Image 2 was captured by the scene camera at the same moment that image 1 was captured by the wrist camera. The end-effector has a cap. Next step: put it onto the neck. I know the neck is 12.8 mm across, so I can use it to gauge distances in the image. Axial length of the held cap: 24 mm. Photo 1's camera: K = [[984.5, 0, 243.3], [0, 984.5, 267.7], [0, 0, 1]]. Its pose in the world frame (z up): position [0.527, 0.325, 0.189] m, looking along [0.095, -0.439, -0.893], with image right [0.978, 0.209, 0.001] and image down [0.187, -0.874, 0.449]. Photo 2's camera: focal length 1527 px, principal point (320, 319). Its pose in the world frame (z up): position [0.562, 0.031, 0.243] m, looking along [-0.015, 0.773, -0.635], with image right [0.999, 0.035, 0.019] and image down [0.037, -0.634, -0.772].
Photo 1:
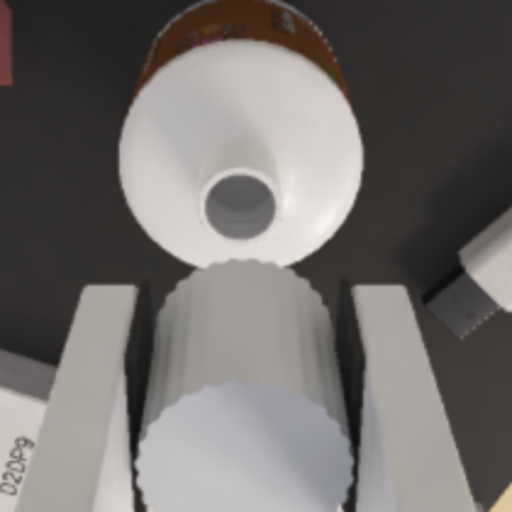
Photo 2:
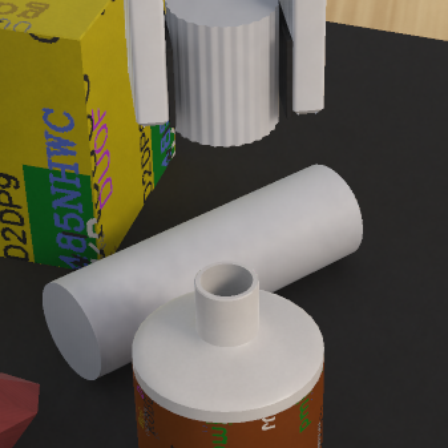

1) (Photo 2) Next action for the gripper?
It's lined up and straight, so push it straight on.
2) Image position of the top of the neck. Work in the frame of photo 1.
(240, 207)
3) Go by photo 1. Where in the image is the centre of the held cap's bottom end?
(243, 336)
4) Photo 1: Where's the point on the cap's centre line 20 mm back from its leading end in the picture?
(244, 446)
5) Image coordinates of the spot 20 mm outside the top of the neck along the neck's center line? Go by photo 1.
(239, 269)
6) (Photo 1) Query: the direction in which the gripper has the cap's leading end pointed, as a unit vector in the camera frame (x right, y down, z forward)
[0.00, -0.45, 0.89]
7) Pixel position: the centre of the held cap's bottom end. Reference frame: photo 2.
(224, 117)
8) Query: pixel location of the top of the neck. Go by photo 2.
(226, 280)
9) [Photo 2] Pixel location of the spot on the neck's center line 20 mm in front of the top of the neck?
(224, 197)
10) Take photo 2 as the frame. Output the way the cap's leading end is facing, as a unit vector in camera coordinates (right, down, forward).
[-0.02, 0.77, 0.64]
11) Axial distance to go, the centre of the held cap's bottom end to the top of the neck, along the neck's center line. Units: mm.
37.5 mm
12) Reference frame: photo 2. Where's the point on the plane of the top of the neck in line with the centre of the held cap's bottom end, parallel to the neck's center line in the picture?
(228, 278)
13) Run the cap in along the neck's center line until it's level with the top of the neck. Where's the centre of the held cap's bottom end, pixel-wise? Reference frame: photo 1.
(243, 205)
